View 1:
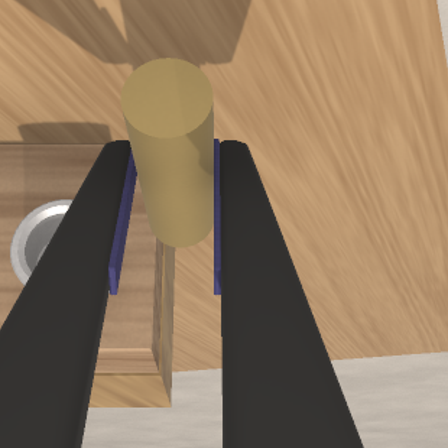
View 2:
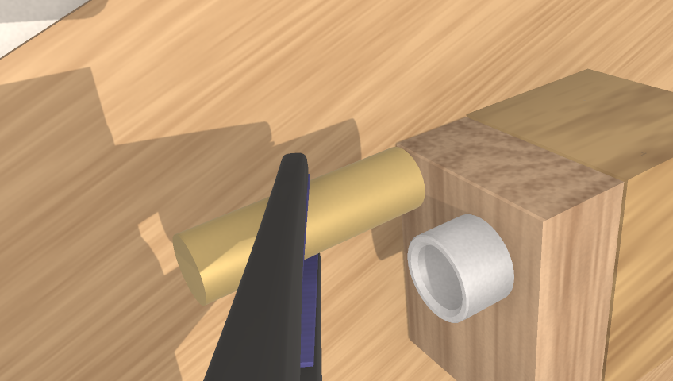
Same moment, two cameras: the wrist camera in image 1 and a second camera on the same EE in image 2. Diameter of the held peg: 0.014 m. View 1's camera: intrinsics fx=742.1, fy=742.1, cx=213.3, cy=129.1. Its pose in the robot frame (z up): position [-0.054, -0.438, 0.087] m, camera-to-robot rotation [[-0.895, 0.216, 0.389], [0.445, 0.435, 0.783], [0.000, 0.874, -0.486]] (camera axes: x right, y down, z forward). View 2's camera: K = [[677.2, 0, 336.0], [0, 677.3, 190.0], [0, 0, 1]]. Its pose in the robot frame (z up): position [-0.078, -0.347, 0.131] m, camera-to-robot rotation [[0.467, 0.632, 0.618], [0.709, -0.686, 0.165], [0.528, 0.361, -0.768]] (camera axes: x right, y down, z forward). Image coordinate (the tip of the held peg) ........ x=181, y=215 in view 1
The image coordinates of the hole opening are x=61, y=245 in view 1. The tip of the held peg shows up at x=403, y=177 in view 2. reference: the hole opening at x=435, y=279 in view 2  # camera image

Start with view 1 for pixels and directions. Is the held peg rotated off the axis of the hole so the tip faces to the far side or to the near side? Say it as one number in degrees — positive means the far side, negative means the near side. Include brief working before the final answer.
Tip at x=181, y=215
30 mm back along its center line: x=173, y=153
If it were straight, that would be at x=175, y=149
The difference has a component of 3.0 px to the near side
At about 5.11 px/mm, that's 3.0 / 5.11 = 0.6 mm
Its rear end leans asin(0.6 / 30) = 1° that way, so its tip points to the far side
Answer: 1
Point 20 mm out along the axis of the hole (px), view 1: x=42, y=208
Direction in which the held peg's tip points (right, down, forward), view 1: [0.01, 0.47, 0.88]
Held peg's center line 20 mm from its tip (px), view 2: x=325, y=211
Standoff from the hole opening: 3.2 mm
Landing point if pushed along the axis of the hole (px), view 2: x=415, y=173
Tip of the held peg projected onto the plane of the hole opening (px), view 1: x=182, y=221
